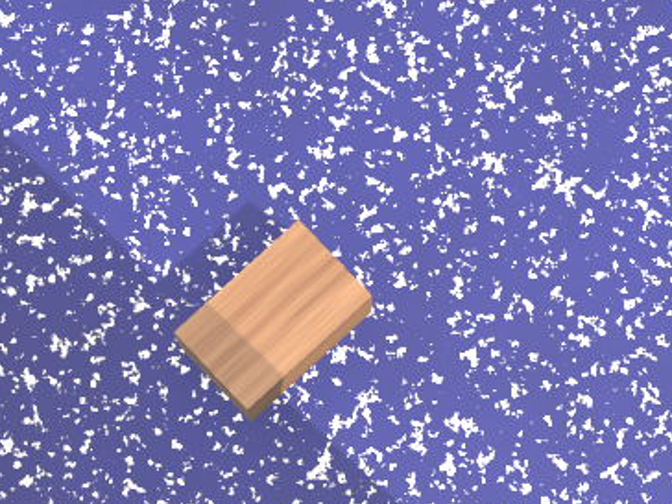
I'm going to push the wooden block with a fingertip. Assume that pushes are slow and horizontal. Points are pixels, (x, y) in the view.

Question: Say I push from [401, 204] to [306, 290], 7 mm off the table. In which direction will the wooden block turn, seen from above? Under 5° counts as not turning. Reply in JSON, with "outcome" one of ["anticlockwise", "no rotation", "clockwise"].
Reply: {"outcome": "no rotation"}
